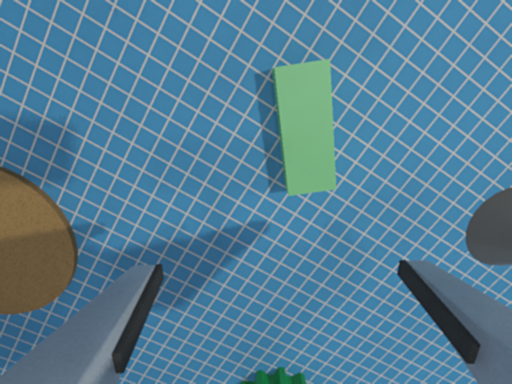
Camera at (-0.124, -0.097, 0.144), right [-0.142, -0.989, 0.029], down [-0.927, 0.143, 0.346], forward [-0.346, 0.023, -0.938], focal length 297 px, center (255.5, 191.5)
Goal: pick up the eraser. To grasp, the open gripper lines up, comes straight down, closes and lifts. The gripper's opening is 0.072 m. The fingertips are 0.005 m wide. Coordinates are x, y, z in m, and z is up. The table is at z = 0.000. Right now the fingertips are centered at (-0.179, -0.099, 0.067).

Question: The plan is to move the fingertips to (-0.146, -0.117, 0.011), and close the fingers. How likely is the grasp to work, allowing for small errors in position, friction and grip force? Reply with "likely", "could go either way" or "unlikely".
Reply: could go either way

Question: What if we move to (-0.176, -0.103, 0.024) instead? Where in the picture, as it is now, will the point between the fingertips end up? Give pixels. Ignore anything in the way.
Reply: (280, 204)

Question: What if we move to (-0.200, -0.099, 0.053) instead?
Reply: (284, 296)

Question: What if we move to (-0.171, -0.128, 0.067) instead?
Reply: (376, 233)

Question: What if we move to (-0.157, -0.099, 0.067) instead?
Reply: (274, 202)

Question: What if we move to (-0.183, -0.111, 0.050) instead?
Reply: (311, 245)

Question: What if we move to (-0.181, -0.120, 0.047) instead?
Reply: (333, 236)

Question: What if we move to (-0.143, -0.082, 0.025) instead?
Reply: (219, 138)
